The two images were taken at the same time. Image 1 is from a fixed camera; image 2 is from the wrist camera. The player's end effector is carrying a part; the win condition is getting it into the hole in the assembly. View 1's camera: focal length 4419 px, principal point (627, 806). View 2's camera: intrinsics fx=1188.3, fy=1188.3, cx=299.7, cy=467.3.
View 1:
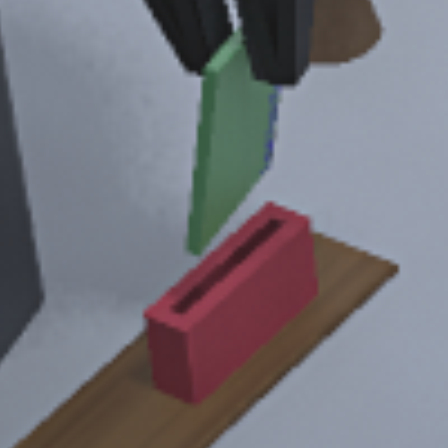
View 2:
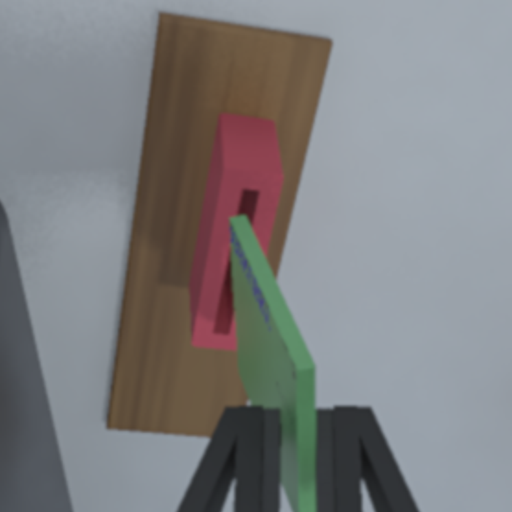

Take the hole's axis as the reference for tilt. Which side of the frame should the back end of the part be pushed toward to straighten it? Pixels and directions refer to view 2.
Left
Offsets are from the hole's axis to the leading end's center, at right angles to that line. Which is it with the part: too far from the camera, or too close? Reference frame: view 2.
Too close to the camera, 2 mm.
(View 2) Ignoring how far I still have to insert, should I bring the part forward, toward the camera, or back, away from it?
I should bring it back.
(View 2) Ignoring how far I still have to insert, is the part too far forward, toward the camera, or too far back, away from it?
It's too far forward.
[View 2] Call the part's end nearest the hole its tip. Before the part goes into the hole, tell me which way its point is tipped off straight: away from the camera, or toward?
Away
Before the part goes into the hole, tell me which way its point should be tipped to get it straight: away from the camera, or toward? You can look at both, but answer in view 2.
Toward
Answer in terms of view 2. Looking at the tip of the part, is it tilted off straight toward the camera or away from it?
Away
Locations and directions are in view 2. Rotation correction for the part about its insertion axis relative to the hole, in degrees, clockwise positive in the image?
+12
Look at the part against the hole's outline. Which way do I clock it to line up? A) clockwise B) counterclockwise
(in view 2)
A
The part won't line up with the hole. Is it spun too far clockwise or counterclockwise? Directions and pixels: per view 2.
It's spun 12° too far counterclockwise.
